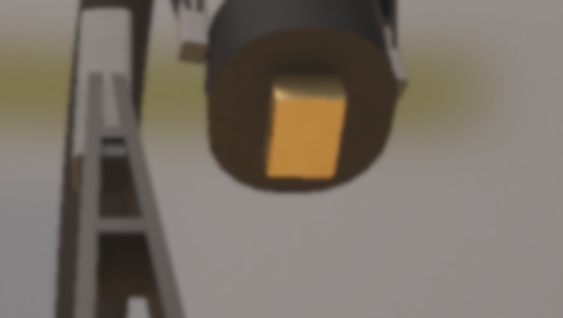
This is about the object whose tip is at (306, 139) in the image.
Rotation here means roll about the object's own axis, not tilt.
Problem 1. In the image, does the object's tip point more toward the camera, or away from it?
Toward

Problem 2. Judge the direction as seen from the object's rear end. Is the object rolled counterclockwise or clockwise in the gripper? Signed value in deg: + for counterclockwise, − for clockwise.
-11.7

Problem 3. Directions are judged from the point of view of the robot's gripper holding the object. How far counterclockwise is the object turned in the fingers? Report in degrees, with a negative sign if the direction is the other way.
-11.7
